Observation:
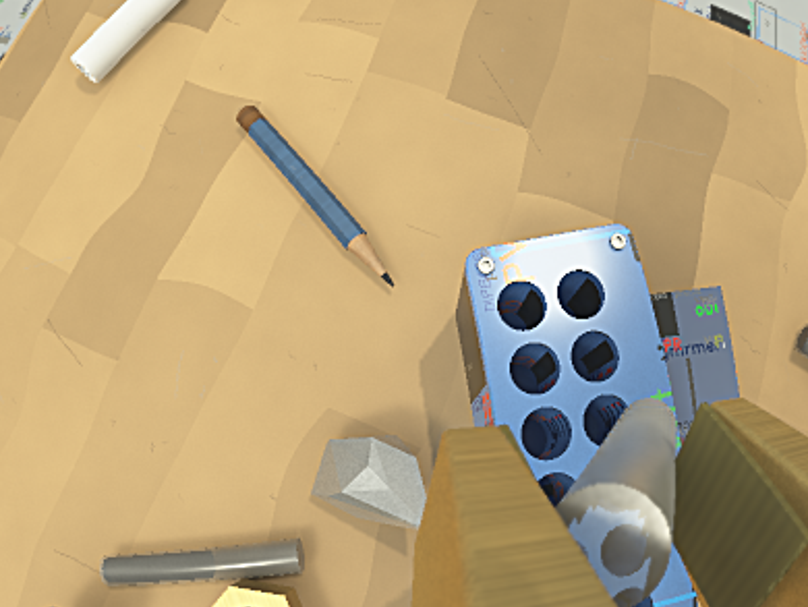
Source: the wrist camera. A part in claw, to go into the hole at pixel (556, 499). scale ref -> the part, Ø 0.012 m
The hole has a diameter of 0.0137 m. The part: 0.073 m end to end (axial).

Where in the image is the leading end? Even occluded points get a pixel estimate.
[647, 428]
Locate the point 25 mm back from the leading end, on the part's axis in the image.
[640, 451]
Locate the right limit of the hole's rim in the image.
[581, 496]
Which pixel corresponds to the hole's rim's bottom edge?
[556, 526]
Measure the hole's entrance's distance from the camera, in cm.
16.7 cm
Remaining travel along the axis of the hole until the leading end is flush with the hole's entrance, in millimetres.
Can't tell exactly when looking along the axis: about 38 to 55 mm. A side view would help.
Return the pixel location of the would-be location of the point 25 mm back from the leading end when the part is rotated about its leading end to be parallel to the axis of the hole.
[700, 415]
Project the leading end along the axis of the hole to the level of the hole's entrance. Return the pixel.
[592, 440]
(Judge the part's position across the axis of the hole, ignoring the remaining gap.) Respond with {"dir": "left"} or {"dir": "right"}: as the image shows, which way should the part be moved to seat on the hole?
{"dir": "left"}
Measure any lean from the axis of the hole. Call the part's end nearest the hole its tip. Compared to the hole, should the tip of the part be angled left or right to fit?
Left.
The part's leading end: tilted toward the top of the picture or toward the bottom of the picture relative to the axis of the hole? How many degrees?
9.9° up
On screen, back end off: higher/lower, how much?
Lower, 9.9°
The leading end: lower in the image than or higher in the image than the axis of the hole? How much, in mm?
14 mm higher
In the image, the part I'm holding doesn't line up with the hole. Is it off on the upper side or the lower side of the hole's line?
upper
